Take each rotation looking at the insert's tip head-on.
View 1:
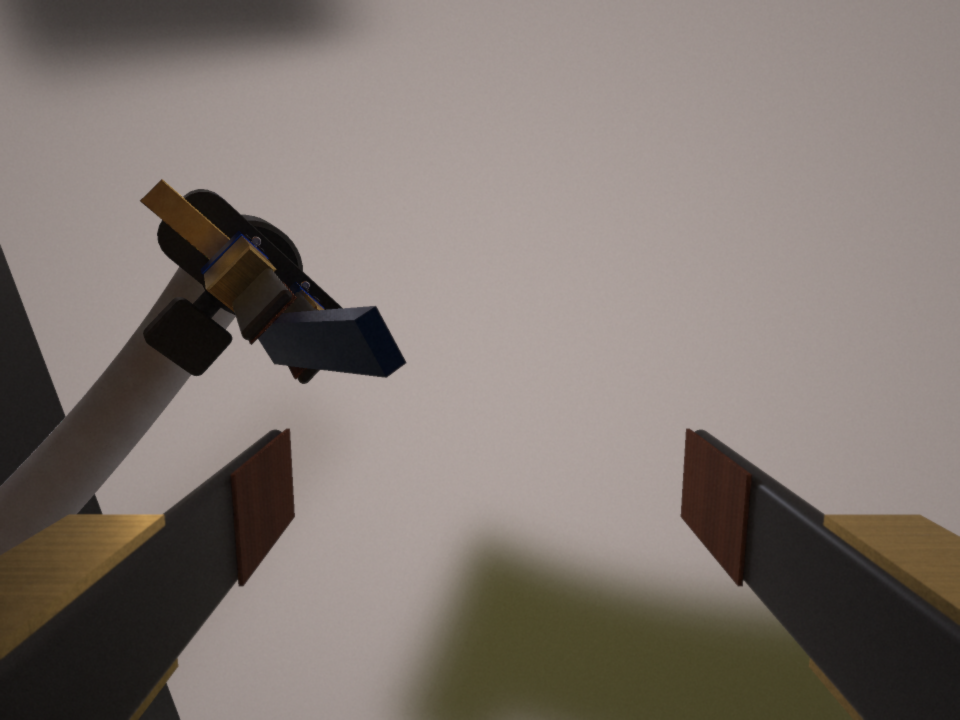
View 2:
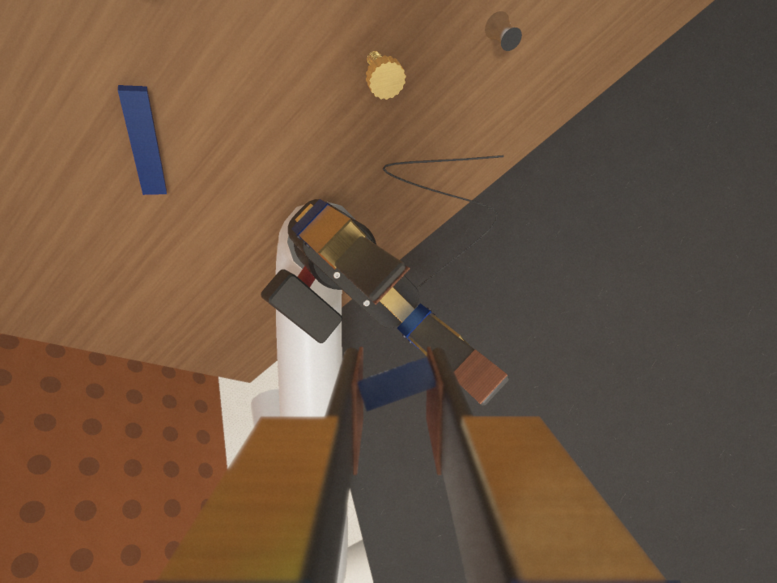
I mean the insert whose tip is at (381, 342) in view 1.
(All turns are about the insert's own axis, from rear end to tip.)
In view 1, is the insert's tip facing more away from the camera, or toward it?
toward
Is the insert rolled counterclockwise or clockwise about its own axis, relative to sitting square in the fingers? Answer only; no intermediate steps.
clockwise
